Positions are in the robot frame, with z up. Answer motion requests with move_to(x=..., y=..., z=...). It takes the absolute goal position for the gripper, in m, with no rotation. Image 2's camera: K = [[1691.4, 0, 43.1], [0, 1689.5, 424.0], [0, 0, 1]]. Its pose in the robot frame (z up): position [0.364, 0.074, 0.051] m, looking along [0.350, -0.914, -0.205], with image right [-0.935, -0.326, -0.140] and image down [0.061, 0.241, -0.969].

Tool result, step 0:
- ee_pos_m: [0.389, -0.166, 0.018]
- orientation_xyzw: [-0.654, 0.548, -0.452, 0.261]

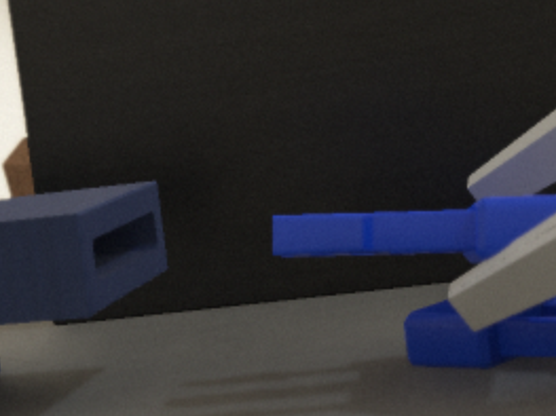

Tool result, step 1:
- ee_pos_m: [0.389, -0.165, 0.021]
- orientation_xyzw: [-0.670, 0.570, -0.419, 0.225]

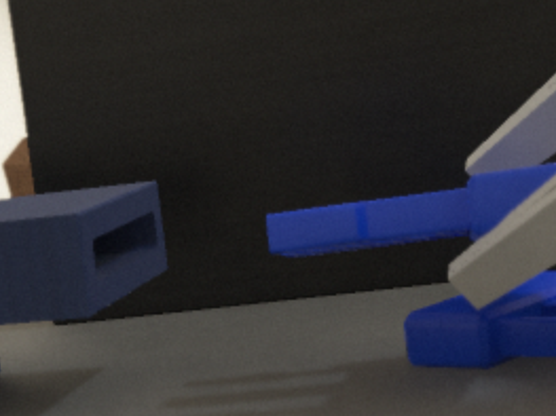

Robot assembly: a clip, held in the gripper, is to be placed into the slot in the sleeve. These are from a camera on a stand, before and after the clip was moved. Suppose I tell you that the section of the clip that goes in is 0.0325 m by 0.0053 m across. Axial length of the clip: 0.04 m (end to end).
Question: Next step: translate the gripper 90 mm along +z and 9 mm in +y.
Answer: move_to(x=0.389, y=-0.156, z=0.111)
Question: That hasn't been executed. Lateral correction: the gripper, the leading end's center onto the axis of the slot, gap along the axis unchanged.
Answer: move_to(x=0.389, y=-0.176, z=0.021)
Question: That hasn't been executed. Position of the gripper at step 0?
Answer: [0.389, -0.166, 0.018]
